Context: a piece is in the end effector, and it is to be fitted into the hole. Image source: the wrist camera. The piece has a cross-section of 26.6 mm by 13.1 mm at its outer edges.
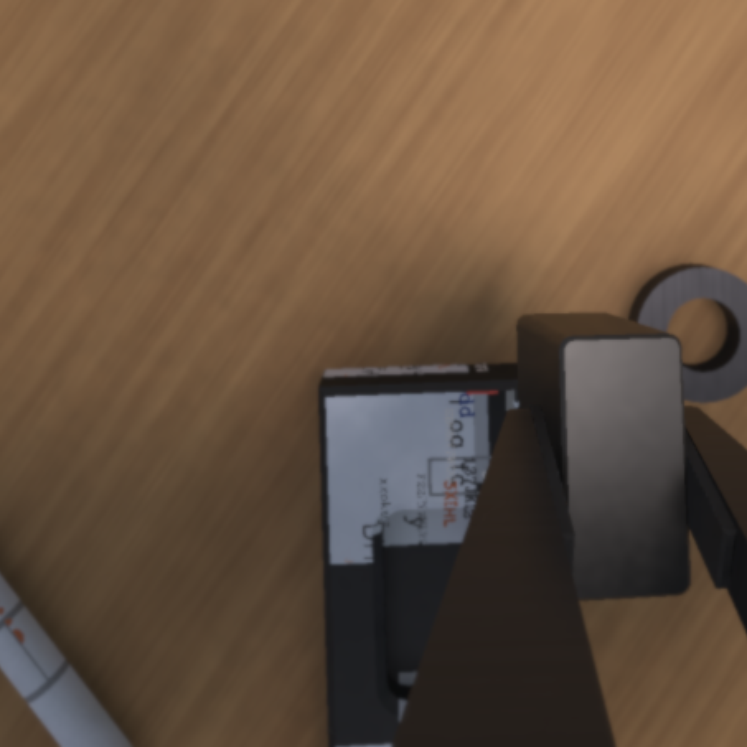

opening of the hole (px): (438, 609)
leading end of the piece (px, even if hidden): (567, 414)
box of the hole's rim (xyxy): [381, 510, 494, 708]
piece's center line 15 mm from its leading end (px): (599, 442)
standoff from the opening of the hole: 23.8 mm
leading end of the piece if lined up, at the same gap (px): (445, 704)
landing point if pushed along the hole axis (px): (538, 370)

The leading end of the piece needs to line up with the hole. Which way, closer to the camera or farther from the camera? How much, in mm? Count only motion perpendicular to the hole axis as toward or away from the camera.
32.4 mm farther

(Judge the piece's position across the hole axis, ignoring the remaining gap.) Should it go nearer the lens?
No

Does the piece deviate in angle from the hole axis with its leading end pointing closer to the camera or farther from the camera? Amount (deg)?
4 degrees farther

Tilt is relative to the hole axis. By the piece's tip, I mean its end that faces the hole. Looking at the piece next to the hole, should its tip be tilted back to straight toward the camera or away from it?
Its tip should be tilted back toward the camera.

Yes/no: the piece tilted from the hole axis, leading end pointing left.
yes

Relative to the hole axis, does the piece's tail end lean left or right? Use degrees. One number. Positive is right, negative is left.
4

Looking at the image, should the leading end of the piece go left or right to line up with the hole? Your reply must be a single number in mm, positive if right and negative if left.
-25.0

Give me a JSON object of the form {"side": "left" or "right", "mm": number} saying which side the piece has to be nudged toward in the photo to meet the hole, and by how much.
{"side": "left", "mm": 25.0}
